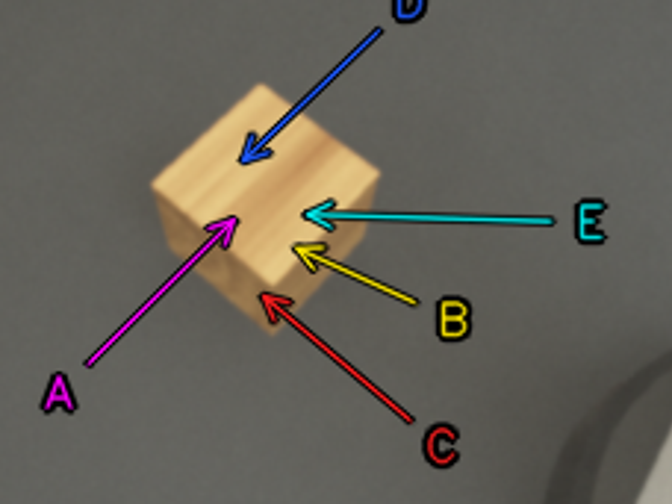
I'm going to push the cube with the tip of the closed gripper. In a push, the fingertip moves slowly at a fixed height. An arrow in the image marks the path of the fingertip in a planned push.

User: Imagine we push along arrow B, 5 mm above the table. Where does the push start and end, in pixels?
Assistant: From (414, 302) to (297, 248)

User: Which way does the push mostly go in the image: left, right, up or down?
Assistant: left

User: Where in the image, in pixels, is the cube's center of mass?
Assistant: (266, 212)

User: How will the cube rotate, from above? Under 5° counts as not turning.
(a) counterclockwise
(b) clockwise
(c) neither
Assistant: c
